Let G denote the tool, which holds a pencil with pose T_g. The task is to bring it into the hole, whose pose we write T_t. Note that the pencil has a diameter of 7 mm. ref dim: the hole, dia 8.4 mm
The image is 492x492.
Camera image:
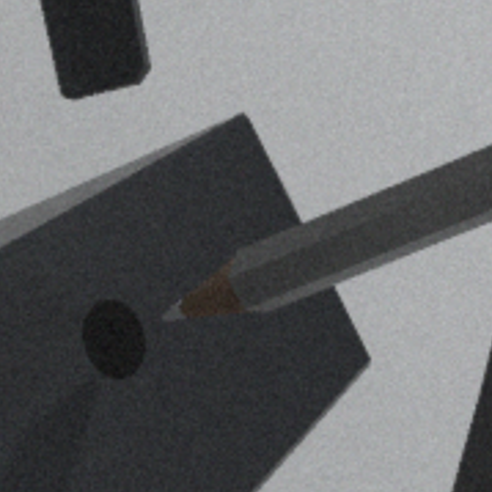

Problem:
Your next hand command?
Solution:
It's lined up and straight, so push it straight in.
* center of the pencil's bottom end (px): (165, 316)
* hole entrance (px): (114, 338)
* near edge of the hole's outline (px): (85, 350)
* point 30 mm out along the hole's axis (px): (355, 241)
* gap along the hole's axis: 6.2 mm
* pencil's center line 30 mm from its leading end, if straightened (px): (410, 217)
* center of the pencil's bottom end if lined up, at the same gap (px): (163, 319)
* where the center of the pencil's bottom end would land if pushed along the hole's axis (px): (117, 336)
